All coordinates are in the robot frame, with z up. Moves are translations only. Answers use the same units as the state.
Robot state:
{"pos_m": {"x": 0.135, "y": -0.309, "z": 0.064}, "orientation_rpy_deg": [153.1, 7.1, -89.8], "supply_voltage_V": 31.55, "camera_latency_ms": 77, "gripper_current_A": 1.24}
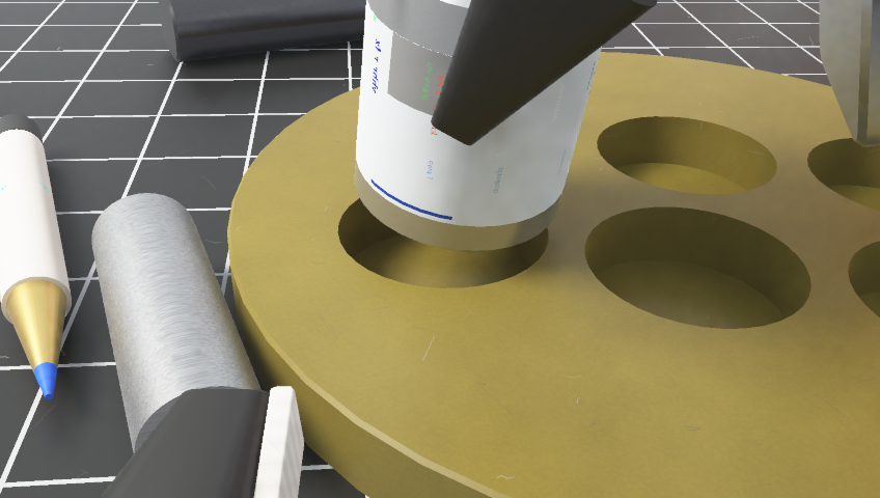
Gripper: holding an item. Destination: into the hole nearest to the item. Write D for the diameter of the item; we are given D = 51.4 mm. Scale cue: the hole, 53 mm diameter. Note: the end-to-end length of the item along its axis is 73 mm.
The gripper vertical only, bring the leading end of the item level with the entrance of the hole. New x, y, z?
{"x": 0.135, "y": -0.309, "z": 0.055}
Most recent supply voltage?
31.55 V
